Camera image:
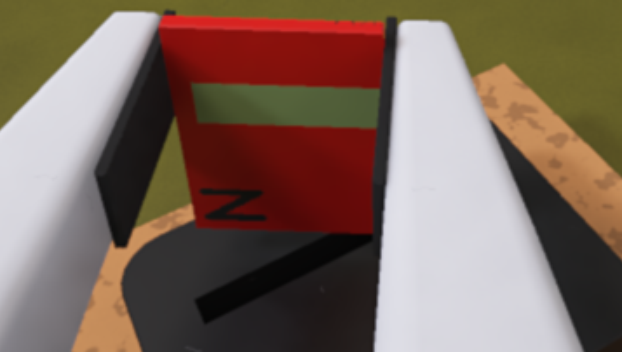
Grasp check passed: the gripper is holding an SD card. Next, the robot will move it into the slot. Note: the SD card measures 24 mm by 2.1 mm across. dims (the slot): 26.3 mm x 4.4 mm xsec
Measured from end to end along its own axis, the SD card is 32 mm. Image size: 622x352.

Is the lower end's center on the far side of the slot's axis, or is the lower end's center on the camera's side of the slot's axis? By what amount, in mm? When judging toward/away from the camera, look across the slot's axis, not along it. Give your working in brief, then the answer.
Lower end at [291, 226], slot at [294, 265]
Gap along the axis ≈ 5.3 mm
Pushed straight in, it lands at [298, 251]
Its miss has a component of 11.7 px away from the camera
Scale that way ≈ 5.98 px/mm
Offset = 11.7 / 5.98 = 2.0 mm
Final answer: 2.0 mm to the far side
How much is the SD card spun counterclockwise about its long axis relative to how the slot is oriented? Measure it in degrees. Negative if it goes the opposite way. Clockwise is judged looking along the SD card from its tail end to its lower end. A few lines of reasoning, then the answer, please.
Across its lower end, its midline runs from [198, 223] to [384, 228]
Matched to the slot, that would run from [200, 260] to [374, 194]
So it's rolled about 30° clockwise
Final answer: -30
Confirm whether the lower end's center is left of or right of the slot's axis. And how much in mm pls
1.0 mm right
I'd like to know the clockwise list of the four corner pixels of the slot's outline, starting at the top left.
[193, 299], [375, 211], [390, 232], [204, 325]
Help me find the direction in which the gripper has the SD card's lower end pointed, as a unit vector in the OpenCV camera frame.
[-0.02, 0.80, 0.60]
